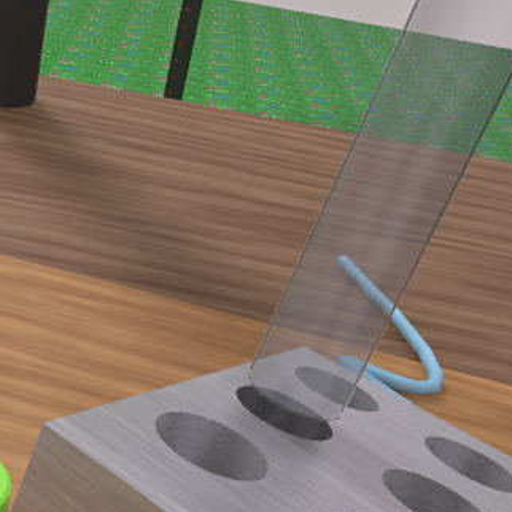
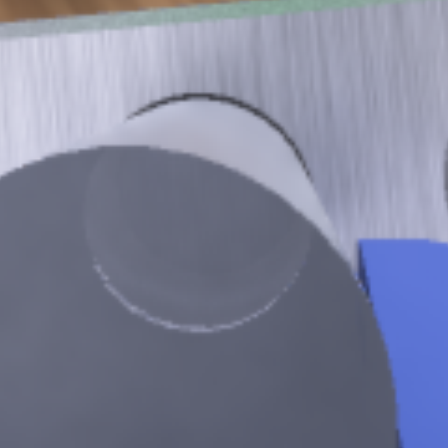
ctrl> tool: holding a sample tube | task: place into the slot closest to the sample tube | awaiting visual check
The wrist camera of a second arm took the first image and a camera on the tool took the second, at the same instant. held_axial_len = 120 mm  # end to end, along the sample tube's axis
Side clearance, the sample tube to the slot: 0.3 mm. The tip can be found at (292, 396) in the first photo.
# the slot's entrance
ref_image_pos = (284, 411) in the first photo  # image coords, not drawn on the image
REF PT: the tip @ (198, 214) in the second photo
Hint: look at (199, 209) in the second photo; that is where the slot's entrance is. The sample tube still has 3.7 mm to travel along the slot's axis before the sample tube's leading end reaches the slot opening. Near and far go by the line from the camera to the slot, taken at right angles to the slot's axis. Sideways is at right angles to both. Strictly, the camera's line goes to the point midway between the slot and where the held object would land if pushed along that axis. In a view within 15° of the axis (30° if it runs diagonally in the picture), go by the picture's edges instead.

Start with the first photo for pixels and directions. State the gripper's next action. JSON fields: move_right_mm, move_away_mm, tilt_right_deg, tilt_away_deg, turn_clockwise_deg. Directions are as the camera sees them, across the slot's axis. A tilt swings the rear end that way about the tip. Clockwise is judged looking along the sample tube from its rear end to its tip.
{"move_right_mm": -0.2, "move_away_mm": 0.0, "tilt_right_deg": 0, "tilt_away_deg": 0, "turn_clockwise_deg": 0}
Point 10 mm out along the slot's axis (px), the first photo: (304, 369)
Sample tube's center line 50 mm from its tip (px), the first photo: (404, 161)
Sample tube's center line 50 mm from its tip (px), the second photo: (181, 261)
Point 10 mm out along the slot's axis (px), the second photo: (196, 216)
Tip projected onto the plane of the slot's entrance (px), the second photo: (199, 211)
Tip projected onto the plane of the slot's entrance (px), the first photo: (284, 412)
